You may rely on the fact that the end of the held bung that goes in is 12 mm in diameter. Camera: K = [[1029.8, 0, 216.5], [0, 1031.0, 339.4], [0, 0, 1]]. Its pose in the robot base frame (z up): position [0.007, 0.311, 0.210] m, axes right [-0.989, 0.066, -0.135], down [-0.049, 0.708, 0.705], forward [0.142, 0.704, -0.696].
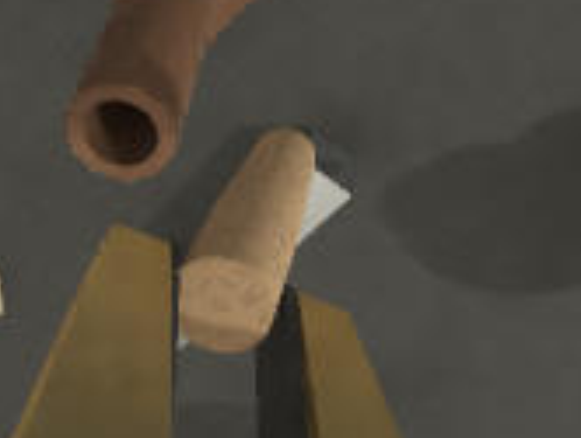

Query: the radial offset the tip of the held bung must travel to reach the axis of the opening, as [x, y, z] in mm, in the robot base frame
[28.1, 3.0, 0.0]
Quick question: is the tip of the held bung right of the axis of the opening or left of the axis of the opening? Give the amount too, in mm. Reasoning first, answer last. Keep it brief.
Leading end at [284, 157], opening at [120, 134]
Gap along the axis ≈ 9.9 mm
Pushed straight in, it lands at [290, 121]
Its miss has a component of 161.6 px right
Scale that way ≈ 6.18 px/mm
Offset = 161.6 / 6.18 = 26.1 mm
=> Right, 26.1 mm
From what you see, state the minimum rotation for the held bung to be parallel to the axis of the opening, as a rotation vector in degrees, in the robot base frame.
[-13, -4, 0]
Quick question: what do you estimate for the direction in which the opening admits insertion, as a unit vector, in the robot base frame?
[0.00, 0.00, -1.00]
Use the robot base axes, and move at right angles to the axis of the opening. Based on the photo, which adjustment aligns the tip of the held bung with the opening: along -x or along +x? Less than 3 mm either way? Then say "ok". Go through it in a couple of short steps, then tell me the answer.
Move right ≈ -26.1 mm, along [-0.96, 0.28, 0.00]
Move farther from the camera ≈ 10.9 mm, along [0.28, 0.96, 0.00]
x: -26.1 × -0.96 + 10.9 × 0.28 = 28.1 mm
=> +x
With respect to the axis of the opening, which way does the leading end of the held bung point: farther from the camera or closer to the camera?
Farther
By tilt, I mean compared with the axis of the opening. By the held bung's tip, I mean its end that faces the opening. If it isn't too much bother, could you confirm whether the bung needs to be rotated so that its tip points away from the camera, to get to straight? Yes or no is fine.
No
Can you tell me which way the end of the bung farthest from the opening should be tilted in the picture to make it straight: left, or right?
Right
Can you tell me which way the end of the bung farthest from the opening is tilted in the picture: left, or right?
Left
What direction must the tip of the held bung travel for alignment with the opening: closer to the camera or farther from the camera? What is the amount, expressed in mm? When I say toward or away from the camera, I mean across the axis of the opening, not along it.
Farther, 10.9 mm
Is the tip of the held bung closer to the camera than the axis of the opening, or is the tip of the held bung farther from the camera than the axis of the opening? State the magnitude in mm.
Closer, 10.9 mm
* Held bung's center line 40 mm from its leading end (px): [229, 283]
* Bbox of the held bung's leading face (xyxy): [254, 128, 315, 186]
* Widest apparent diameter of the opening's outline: 78 px
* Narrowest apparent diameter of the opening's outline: 63 px
